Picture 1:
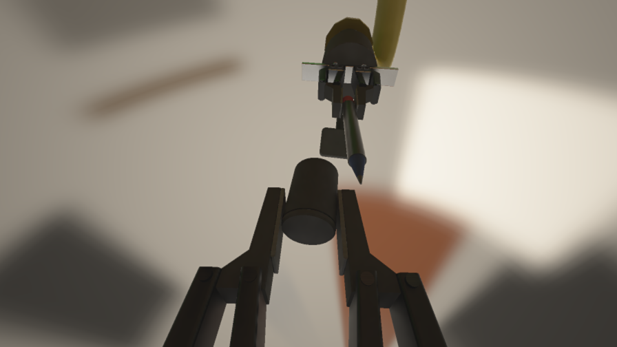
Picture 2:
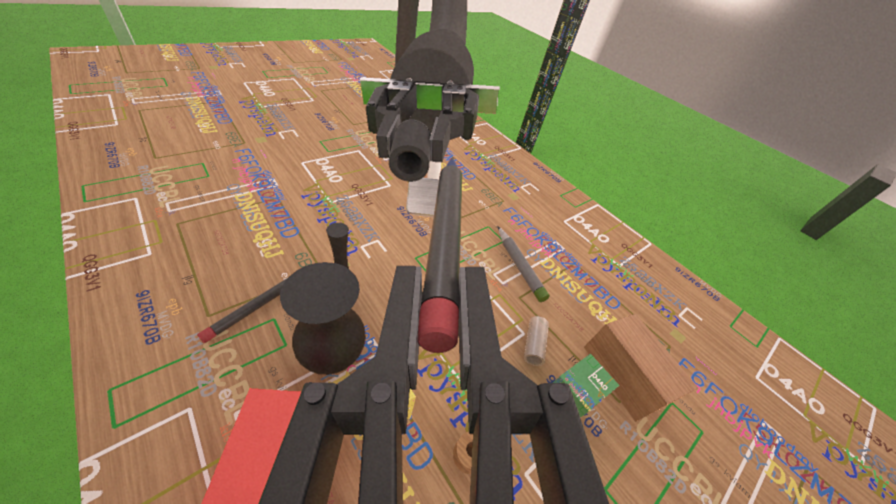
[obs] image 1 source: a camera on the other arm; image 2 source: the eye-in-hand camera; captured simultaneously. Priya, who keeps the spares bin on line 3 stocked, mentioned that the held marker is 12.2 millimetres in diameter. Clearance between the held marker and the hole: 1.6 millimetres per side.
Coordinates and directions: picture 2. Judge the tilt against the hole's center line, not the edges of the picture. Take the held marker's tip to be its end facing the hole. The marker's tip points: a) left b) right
b
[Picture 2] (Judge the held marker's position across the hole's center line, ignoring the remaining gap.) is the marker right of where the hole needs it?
yes
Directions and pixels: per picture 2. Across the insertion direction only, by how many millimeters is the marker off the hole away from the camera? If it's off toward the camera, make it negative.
-7.9 mm
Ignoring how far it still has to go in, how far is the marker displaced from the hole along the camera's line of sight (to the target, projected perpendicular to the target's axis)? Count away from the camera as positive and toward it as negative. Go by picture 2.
-7.9 mm
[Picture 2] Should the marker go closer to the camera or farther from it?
Farther
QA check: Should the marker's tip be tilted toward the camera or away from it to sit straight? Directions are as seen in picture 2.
The tip should be tilted 5° toward the camera.
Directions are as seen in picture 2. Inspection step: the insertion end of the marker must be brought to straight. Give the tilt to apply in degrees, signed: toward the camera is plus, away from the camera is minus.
5°
